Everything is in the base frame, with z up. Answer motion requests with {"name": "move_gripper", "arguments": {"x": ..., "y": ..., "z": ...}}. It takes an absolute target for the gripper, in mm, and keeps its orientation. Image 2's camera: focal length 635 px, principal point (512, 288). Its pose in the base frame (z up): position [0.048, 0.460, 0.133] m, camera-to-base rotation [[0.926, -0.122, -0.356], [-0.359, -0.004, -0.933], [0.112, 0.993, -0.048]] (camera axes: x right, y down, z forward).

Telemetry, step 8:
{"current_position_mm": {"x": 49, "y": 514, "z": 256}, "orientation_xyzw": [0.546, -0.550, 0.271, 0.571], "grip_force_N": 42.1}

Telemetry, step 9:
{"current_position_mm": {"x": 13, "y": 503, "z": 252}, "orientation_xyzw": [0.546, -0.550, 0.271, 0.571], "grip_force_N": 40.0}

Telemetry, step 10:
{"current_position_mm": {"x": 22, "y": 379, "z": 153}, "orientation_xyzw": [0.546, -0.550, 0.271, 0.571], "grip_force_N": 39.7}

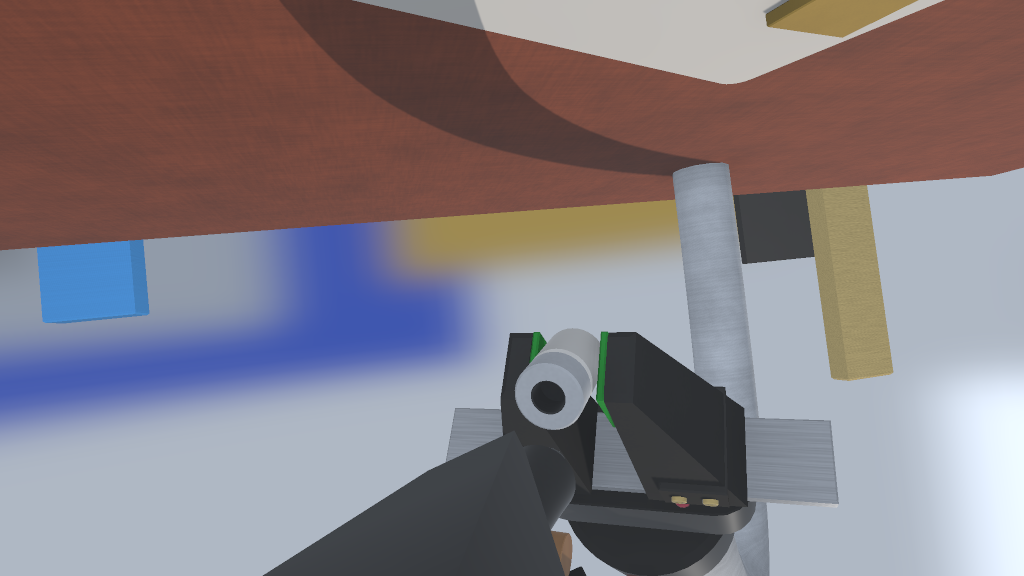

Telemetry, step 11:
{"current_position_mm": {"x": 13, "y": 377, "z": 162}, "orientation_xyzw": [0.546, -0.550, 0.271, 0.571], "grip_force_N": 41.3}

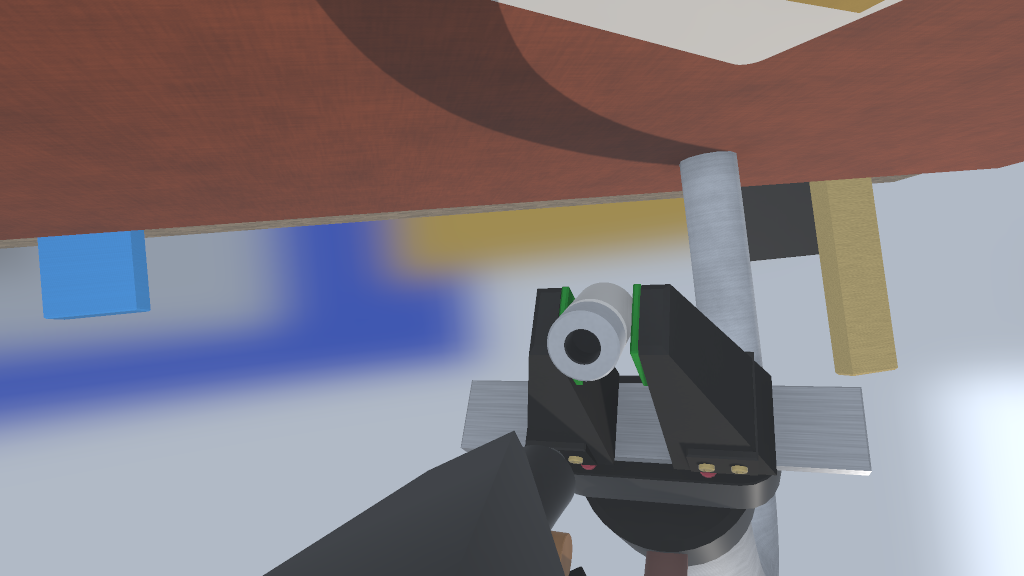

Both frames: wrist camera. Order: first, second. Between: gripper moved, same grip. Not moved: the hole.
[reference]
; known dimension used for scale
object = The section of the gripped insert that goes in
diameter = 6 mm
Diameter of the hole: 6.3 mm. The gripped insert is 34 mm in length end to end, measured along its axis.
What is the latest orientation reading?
[0.546, -0.550, 0.271, 0.571]
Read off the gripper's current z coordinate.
162
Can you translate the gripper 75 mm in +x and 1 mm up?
{"name": "move_gripper", "arguments": {"x": 88, "y": 377, "z": 163}}
